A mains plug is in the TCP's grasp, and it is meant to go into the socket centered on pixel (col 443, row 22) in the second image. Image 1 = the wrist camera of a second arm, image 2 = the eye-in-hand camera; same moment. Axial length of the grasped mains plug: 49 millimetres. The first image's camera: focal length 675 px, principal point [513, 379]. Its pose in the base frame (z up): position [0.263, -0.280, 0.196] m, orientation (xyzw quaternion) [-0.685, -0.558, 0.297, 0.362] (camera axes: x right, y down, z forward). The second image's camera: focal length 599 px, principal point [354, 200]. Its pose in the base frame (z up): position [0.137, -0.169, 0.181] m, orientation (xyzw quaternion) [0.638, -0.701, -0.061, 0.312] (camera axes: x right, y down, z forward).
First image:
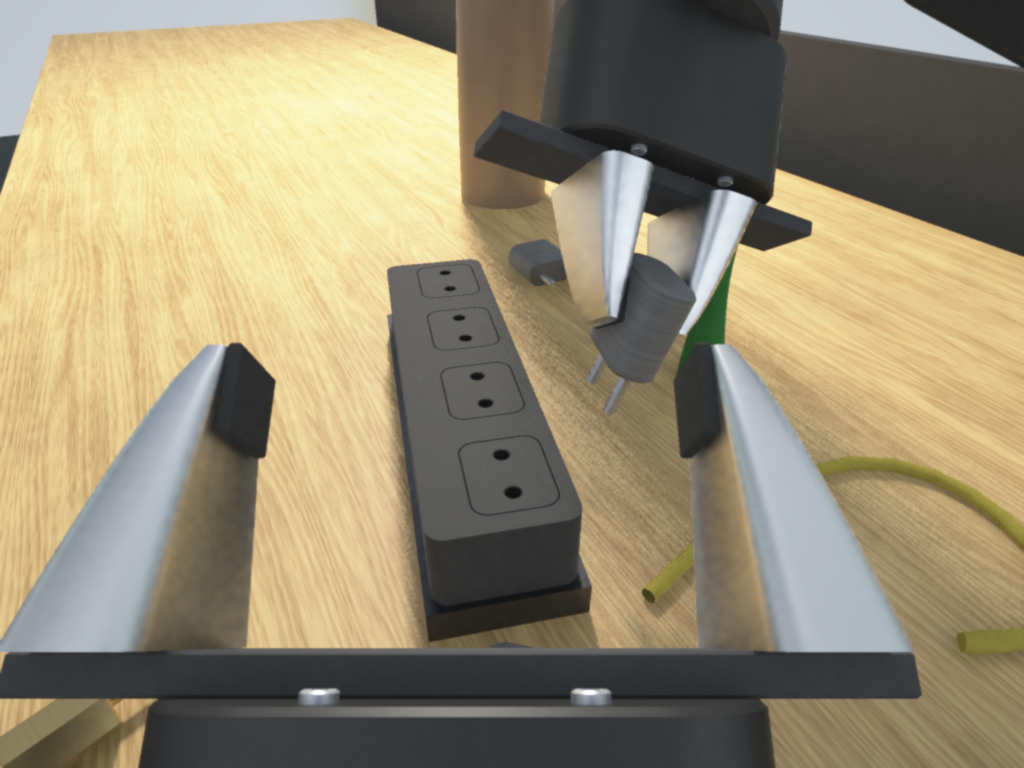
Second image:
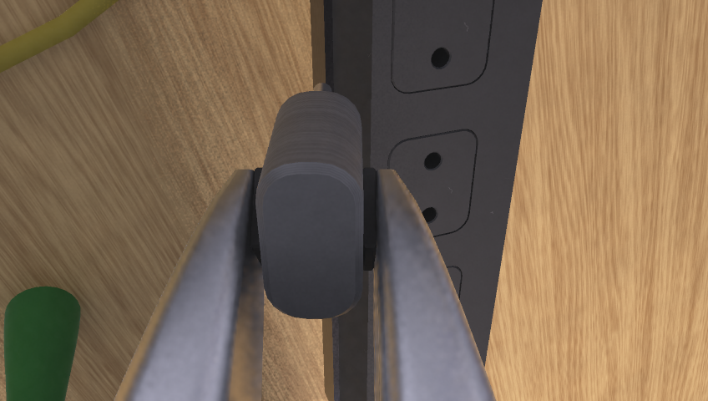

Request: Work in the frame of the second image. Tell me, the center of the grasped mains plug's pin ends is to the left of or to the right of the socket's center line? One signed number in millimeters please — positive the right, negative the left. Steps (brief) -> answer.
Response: Leading end at [323, 128], socket at [443, 22]
Gap along the axis ≈ 12.5 mm
Pushed straight in, it lands at [308, 109]
Its miss has a component of 135.5 px to the left
Scale that way ≈ 3.6 px/mm
Offset = 135.5 / 3.6 = 37.6 mm
Answer: -37.6
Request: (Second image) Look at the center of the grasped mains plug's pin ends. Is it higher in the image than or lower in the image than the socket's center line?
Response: Lower
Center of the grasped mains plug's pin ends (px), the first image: [599, 396]
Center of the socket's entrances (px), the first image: [507, 472]
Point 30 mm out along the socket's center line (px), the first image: [506, 399]
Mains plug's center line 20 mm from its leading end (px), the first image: [623, 349]
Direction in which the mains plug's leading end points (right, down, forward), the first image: [-0.35, 0.82, 0.46]
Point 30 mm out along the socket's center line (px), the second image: [509, 55]
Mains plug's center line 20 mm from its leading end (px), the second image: [319, 168]
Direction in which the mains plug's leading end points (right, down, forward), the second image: [0.00, -0.52, 0.85]
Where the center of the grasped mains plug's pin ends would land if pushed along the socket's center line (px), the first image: [597, 424]
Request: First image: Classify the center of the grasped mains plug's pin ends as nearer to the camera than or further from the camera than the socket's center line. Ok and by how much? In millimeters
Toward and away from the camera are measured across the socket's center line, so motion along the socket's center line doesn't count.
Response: 28.6 mm further
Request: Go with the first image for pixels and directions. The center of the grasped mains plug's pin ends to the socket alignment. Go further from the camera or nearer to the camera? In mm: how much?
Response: 28.6 mm nearer
